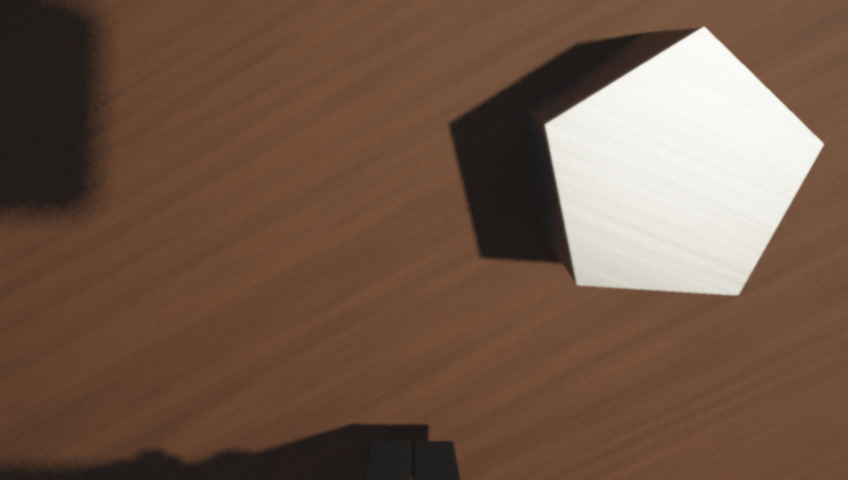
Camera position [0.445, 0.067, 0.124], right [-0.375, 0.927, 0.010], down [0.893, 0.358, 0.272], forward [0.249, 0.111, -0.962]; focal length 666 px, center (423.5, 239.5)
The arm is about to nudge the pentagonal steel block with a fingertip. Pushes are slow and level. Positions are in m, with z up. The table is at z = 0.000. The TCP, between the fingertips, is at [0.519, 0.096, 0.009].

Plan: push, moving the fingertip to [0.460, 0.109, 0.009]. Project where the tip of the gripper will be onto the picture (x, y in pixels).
[605, 221]

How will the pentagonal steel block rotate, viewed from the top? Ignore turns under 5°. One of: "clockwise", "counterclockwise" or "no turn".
no turn

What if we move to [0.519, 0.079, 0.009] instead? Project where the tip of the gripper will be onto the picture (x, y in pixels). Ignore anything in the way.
[331, 439]
